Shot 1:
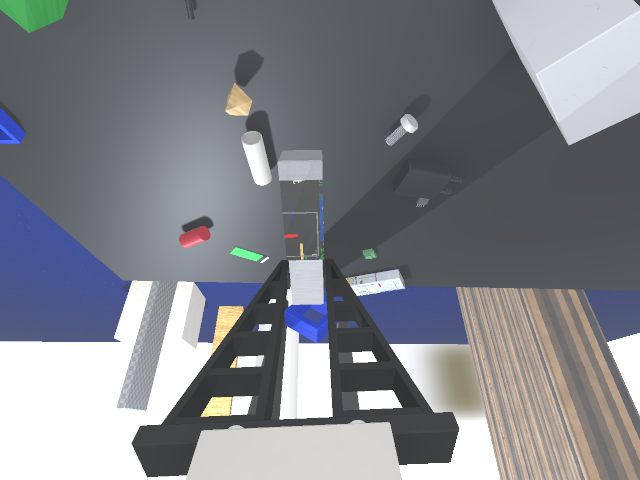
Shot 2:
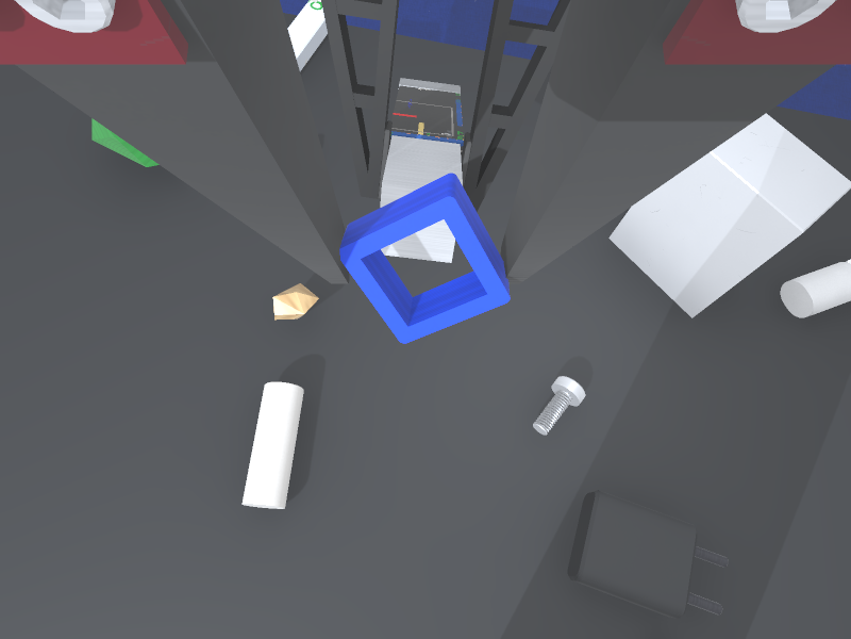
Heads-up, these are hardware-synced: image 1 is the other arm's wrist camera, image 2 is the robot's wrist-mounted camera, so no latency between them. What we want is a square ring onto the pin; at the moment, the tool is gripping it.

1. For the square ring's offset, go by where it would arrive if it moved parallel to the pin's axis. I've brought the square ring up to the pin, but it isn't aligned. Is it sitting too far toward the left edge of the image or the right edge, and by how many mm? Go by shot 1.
The right edge, 2.6 mm

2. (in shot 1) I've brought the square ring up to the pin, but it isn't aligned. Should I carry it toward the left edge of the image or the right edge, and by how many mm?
The left edge, 2.6 mm

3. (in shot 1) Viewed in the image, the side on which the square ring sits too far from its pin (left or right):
Right

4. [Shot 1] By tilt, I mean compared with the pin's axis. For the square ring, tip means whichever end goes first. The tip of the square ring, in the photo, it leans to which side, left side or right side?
right
